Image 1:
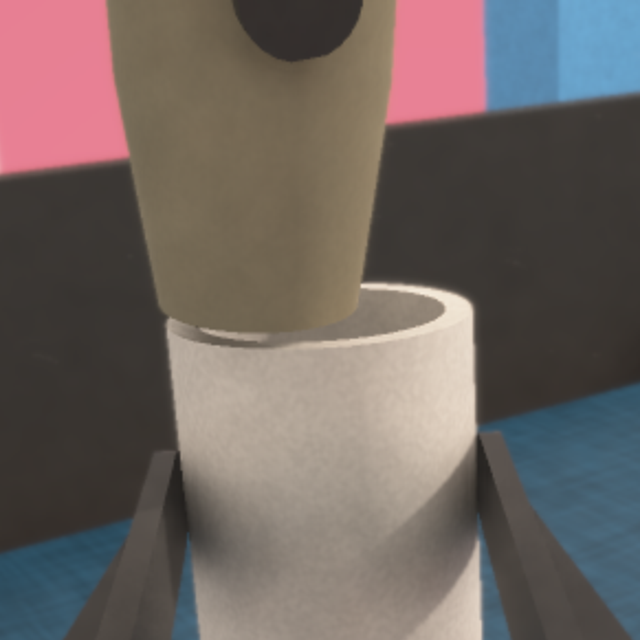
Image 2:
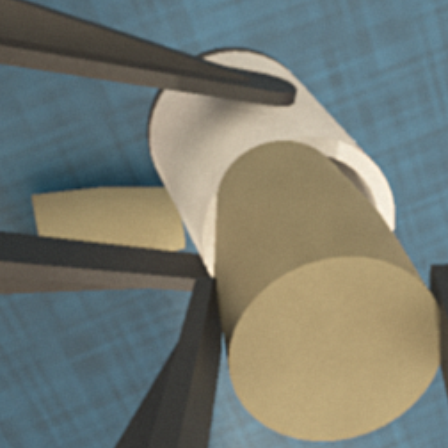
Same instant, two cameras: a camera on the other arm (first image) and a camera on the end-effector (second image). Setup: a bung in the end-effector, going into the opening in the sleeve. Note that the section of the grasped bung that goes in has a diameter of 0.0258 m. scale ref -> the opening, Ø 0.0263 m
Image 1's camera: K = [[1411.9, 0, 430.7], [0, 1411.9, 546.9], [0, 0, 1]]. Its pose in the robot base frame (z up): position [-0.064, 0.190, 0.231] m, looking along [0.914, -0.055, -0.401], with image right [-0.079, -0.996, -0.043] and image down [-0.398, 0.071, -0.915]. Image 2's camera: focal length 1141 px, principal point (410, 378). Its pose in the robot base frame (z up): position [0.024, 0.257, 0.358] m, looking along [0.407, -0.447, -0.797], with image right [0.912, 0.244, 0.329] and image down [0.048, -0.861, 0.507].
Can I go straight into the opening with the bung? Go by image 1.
No. Tilt the bung's tail end 4° left and 6° away from the camera, pivoting on its tip. Move the bung 6.1 mm right and 5.2 mm away from the camera. Then push it straight in.
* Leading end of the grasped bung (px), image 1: (259, 302)
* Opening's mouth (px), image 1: (320, 313)
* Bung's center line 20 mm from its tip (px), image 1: (254, 94)
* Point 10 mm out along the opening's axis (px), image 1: (313, 215)
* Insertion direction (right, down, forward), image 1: [0.04, 0.93, 0.36]
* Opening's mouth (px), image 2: (301, 231)
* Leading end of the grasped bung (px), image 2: (280, 200)
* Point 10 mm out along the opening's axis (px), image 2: (320, 258)
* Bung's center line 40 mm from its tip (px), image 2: (333, 340)
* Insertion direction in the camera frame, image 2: [-0.36, -0.51, 0.78]
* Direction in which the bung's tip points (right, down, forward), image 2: [-0.26, -0.56, 0.79]
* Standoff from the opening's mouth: 2.6 mm
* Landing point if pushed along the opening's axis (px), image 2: (276, 193)
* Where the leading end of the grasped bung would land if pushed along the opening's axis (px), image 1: (261, 327)
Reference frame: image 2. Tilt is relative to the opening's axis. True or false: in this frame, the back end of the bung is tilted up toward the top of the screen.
False
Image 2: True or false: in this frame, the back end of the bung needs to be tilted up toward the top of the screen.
True
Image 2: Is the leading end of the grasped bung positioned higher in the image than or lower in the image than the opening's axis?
Higher
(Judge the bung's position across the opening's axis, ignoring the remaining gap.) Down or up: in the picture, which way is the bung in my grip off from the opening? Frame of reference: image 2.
up
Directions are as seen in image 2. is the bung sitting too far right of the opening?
no
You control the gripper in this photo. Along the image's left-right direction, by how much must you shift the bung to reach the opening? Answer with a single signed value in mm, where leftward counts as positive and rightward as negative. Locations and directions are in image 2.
-3.6 mm
